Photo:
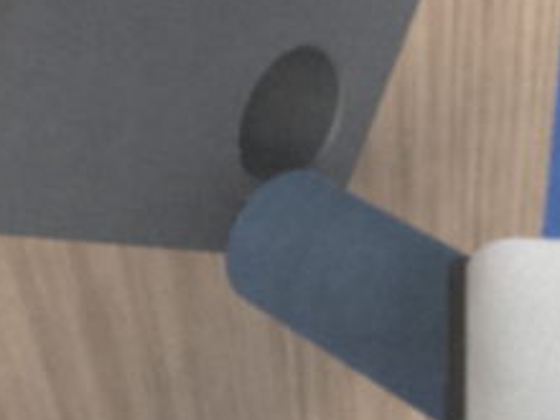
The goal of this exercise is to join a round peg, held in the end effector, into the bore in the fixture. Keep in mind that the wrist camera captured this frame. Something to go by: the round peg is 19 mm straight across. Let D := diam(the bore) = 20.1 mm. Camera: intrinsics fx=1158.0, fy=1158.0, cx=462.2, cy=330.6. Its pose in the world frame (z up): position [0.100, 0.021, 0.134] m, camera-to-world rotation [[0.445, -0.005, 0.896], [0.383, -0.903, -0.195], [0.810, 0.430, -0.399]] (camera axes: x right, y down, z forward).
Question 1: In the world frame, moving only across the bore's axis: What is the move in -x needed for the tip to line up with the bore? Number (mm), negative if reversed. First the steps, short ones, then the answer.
Move down in the image ≈ -14.8 mm, along [-0.16, -0.99, 0.00]
Move away from the camera ≈ 3.1 mm, along [0.99, -0.16, 0.00]
x: -14.8 × -0.16 + 3.1 × 0.99 = 5.4 mm
Final answer: -5.4
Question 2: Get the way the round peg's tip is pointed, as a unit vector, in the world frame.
[0.09, 0.01, -1.00]
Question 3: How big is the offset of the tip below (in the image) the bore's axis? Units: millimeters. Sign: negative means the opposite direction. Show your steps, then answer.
Tip at (270, 231), bore at (294, 119)
Gap along the axis ≈ 6.7 mm
Pushed straight in, it lands at (233, 211)
Its miss has a component of 109.8 px down in the image
Scale that way ≈ 7.43 px/mm
Offset = 109.8 / 7.43 = 14.8 mm
Final answer: 14.8
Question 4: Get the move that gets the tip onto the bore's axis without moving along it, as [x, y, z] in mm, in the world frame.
[5.4, 14.1, 0.0]
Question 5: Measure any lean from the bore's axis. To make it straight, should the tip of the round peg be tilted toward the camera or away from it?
The tip should be tilted 5° toward the camera.
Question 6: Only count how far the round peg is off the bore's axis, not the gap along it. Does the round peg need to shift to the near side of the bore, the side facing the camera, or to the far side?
far
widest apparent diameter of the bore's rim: 149 px
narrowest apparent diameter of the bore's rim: 88 px
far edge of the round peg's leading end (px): (302, 245)
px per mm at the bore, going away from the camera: 4.4
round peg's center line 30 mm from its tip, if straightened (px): (455, 329)
